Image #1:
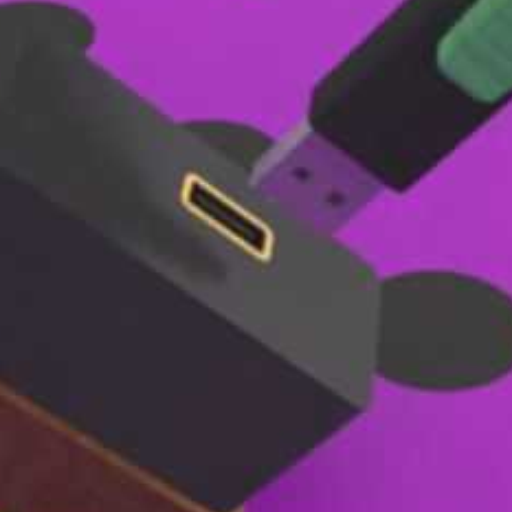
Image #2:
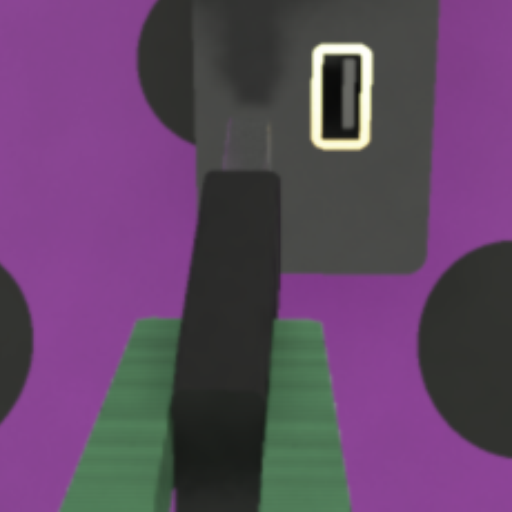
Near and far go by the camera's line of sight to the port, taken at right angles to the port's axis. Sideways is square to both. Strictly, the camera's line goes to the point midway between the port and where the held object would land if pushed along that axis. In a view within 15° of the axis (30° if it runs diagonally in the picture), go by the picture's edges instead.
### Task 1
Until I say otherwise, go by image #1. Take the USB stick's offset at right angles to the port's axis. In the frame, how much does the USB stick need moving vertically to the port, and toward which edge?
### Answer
4 mm, toward the top edge
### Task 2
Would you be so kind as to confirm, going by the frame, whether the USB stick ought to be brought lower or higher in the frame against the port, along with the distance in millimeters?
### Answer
Higher, 4 mm
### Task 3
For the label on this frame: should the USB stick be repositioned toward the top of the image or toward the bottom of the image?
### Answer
Top
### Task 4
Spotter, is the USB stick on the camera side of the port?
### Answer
Yes
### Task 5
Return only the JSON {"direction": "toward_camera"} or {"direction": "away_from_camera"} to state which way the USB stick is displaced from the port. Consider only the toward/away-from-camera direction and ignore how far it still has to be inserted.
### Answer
{"direction": "toward_camera"}
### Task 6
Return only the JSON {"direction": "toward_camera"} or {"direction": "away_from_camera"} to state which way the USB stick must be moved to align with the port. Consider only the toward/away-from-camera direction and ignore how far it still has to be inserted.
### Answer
{"direction": "away_from_camera"}
